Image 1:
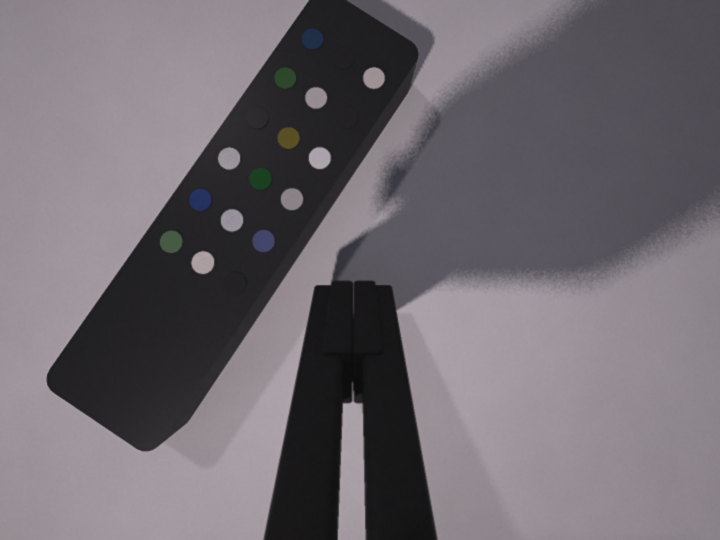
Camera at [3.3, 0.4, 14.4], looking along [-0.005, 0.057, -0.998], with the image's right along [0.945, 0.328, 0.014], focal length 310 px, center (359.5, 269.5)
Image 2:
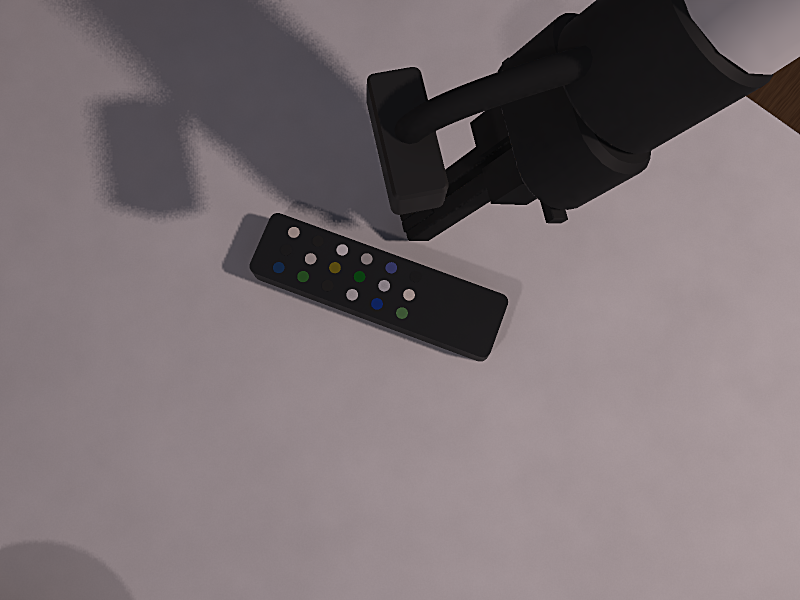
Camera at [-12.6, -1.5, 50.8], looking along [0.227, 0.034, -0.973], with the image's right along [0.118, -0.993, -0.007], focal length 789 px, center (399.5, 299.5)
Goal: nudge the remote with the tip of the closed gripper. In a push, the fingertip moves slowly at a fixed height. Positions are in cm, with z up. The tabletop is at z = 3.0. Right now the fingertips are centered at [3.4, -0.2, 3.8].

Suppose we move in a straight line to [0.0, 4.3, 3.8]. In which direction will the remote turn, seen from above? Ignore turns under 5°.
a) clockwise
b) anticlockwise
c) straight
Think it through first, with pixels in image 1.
The push goes from [353, 304] to [304, 150].
In image 1, it goes mostly up.
The center of mass is at [248, 215].
The push's line passes right of the center of mass.
Pushing up, right of the center of mass, turns it counterclockwise.
Answer: b
